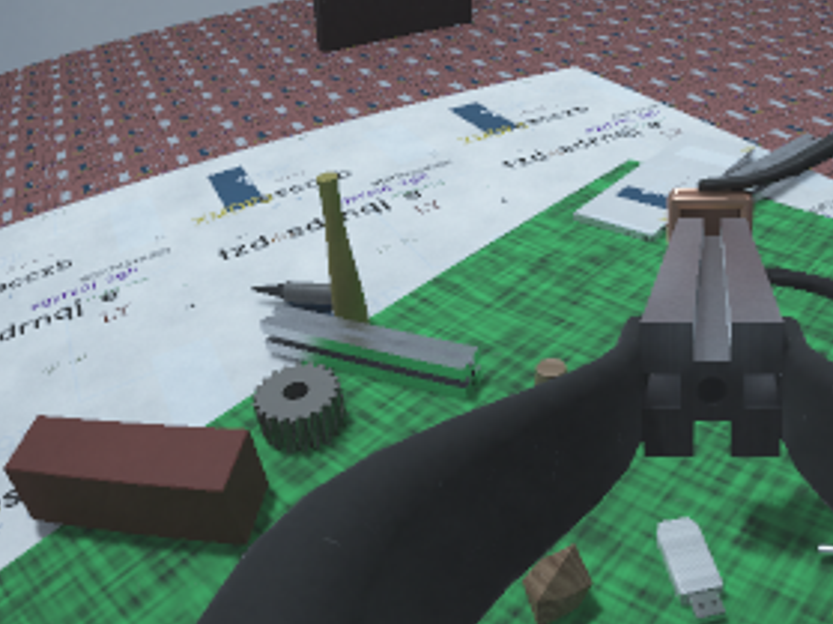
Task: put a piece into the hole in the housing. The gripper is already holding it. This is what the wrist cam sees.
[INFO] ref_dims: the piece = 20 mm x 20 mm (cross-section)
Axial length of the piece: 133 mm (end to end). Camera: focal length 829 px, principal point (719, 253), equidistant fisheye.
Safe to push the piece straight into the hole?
Not yet. Move the piece 1 mm left and 3 mm down in the image. Then push it straight in.

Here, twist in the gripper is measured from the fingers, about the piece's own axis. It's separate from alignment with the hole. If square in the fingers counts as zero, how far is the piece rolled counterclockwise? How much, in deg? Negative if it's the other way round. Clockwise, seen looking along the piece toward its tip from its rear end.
0.0

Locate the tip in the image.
(712, 250)

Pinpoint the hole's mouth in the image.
(710, 239)

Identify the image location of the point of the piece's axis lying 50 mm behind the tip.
(712, 282)

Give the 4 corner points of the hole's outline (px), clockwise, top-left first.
(680, 209), (740, 209), (740, 269), (680, 269)

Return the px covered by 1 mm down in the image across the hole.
2.8

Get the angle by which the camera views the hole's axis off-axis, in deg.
7.8 deg

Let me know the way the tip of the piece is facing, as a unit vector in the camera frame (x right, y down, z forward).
[-0.01, -0.15, 0.99]

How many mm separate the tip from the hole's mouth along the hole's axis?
Can't tell exactly when looking along the axis: probably 36 to 66 mm. A look from the side would help.

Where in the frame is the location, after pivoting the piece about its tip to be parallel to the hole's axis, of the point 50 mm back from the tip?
(712, 282)

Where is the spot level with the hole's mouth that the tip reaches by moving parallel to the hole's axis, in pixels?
(712, 231)
